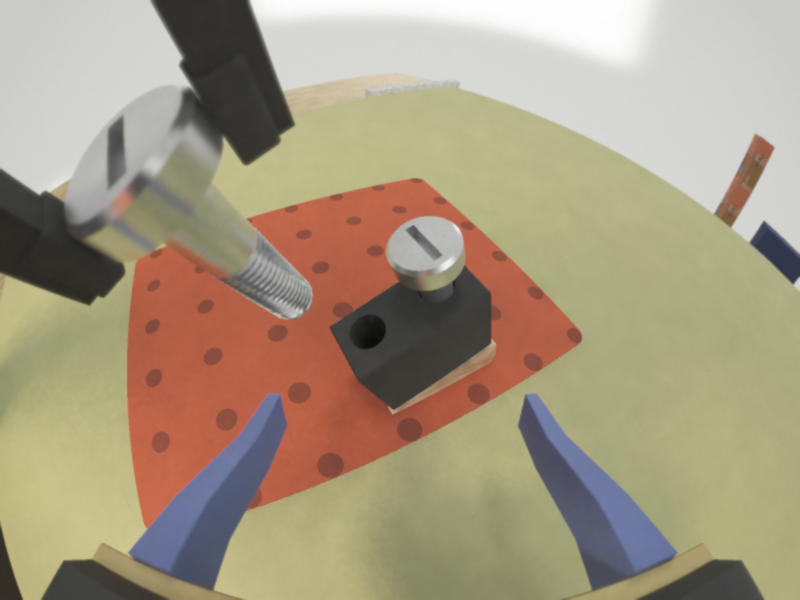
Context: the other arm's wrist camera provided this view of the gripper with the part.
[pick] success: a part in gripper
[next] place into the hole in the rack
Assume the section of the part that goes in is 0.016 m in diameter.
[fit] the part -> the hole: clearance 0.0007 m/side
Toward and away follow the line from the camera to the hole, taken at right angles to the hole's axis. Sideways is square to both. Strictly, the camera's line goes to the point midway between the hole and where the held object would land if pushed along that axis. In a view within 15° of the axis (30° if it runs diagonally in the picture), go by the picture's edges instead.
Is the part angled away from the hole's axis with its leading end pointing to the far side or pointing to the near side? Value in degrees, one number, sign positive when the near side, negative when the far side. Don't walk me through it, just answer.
-16.2
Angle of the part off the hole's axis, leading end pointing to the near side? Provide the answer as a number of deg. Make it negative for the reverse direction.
-16.2
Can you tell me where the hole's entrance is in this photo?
x=367, y=331
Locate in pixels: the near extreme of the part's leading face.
x=304, y=313
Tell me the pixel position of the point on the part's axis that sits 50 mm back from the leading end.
x=207, y=229
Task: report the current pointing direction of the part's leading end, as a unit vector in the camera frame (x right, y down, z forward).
[0.09, 0.29, 0.95]
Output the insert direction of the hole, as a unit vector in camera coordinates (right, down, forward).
[0.24, 0.50, 0.83]
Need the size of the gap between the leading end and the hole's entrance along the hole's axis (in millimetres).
44.5 mm
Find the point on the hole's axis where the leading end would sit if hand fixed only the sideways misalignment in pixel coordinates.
x=325, y=275
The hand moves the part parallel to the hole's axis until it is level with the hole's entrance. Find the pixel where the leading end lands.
x=342, y=349
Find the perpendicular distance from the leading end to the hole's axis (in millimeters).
14.0 mm
